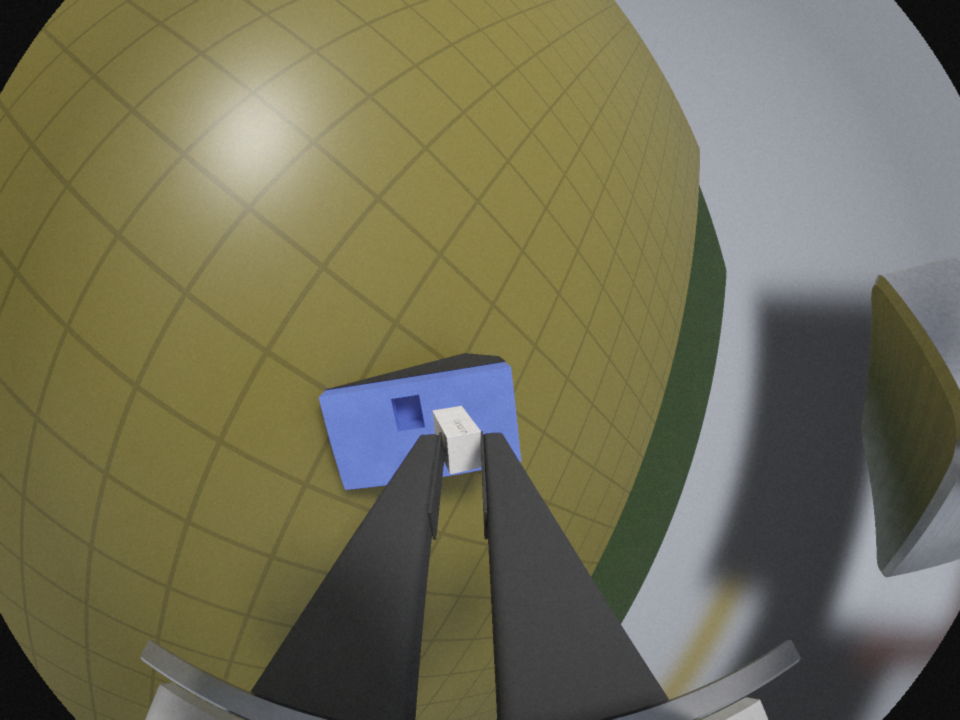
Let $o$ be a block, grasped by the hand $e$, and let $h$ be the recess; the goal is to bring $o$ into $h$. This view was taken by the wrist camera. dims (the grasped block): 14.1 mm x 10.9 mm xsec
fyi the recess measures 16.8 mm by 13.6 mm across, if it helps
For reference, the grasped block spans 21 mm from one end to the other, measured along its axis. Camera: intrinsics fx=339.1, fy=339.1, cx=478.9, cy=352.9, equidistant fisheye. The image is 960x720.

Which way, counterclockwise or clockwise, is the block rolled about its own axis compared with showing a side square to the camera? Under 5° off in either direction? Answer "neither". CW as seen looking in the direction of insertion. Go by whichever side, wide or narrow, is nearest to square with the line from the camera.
Clockwise

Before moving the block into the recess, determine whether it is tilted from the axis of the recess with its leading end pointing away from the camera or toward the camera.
Toward

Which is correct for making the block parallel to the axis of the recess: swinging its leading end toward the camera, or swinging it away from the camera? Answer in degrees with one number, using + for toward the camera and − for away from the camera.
-5.6

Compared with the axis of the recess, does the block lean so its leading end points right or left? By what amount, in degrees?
10.5° left

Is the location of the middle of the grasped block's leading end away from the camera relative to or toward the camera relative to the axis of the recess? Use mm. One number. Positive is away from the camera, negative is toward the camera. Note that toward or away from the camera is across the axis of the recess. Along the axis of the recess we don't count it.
-7.3

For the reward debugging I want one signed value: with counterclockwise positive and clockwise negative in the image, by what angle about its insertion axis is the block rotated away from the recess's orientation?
-4.2°

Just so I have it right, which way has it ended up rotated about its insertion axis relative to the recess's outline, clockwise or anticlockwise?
Clockwise

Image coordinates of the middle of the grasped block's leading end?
(448, 425)

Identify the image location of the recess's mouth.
(408, 413)

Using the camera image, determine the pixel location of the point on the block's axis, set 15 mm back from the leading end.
(459, 444)

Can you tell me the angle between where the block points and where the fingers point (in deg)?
19.2

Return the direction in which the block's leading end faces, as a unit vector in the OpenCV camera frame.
[-0.33, -0.24, 0.91]

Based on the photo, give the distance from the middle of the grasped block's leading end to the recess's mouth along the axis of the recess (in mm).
36.2

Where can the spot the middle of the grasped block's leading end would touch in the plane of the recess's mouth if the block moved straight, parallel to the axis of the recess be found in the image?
(443, 398)

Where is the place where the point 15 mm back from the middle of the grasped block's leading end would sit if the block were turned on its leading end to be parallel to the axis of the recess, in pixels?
(451, 441)
